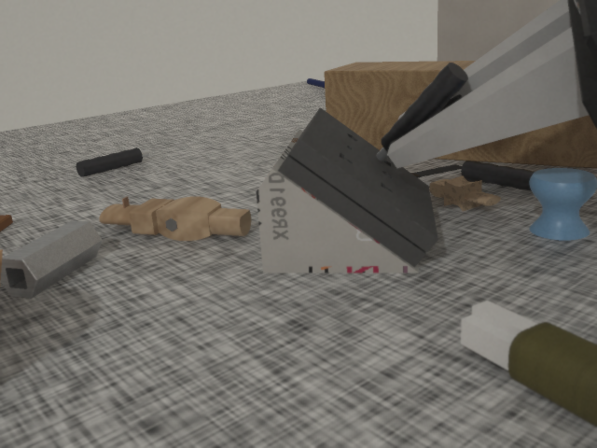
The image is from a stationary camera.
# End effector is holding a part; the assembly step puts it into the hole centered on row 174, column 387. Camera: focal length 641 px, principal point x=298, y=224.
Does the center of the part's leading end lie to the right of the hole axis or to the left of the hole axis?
left
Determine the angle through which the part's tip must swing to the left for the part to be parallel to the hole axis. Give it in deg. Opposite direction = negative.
-4
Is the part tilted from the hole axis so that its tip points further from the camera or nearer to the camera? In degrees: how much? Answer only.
19° further
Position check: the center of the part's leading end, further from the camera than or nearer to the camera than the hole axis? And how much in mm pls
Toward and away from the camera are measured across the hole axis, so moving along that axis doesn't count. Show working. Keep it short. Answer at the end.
Tip at x=380, y=157, hole at x=387, y=174
Gap along the axis ≈ 1.4 mm
Pushed straight in, it lands at x=378, y=161
Its miss has a component of 5.3 px further from the camera
Scale that way ≈ 0.61 px/mm
Offset = 5.3 / 0.61 = 8.7 mm
So: 8.7 mm further
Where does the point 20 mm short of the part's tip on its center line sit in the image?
x=415, y=119
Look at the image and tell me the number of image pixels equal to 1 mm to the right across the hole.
2.9
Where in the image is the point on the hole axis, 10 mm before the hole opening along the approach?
x=405, y=151
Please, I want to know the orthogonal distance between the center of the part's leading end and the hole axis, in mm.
10.2
